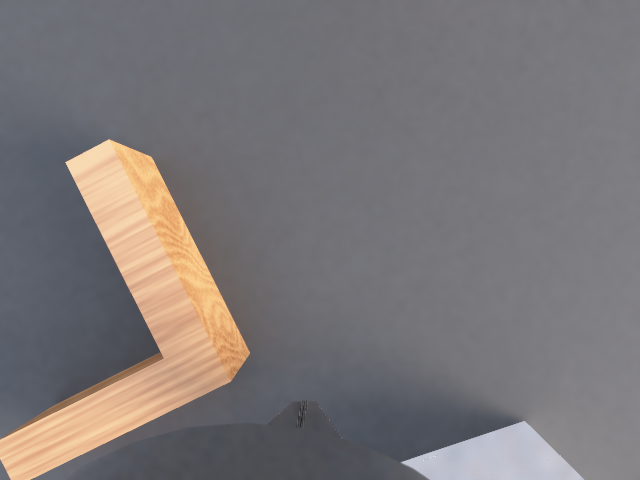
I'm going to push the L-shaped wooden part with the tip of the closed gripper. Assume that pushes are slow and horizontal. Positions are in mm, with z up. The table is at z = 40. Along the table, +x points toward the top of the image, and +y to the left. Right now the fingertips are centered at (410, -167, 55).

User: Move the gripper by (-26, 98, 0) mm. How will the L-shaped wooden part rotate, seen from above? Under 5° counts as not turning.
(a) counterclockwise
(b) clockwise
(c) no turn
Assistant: c
